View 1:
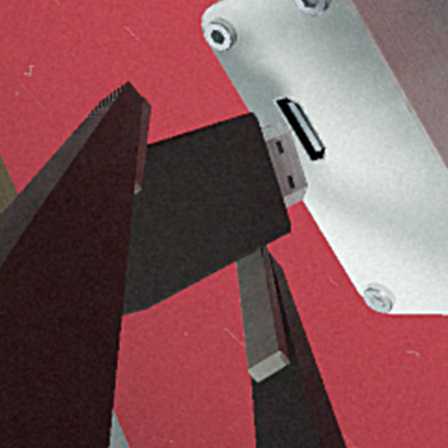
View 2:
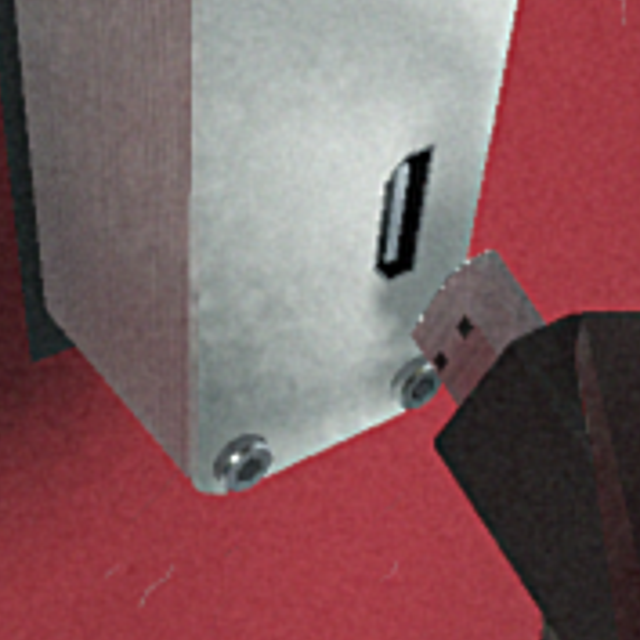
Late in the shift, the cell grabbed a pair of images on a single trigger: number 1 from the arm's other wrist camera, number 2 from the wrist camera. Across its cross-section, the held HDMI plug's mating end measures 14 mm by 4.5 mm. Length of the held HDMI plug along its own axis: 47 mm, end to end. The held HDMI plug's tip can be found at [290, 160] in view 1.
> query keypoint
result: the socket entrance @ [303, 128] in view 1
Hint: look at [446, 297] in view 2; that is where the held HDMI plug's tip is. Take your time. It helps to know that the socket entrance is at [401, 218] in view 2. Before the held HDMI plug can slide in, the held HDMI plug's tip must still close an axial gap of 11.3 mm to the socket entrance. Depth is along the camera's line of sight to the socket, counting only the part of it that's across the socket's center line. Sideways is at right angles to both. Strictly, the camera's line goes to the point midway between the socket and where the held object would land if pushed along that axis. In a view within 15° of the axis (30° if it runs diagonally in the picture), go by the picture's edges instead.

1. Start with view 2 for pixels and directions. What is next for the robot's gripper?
Tilt the held HDMI plug's tail end 14° up in the image and 16° toward the camera, pivoting on its tip. Shift the held HDMI plug 2.7 mm up in the image and 2.6 mm away from the camera. Then push it straight in.
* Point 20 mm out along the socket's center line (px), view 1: [251, 191]
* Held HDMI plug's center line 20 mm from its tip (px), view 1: [214, 192]
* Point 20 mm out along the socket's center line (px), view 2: [540, 339]
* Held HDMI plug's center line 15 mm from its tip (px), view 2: [537, 434]
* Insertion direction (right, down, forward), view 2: [-0.60, -0.63, 0.50]
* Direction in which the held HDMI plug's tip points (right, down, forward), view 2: [-0.52, -0.83, 0.21]
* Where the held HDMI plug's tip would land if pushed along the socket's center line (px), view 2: [370, 229]
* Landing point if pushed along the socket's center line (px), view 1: [318, 125]
